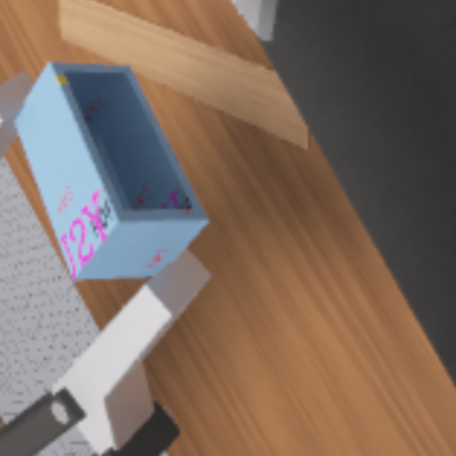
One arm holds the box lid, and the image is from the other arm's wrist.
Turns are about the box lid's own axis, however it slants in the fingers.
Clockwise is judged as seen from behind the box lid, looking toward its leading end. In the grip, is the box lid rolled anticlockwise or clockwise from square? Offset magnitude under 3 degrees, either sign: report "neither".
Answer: Anticlockwise
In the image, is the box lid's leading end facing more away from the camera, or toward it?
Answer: Toward
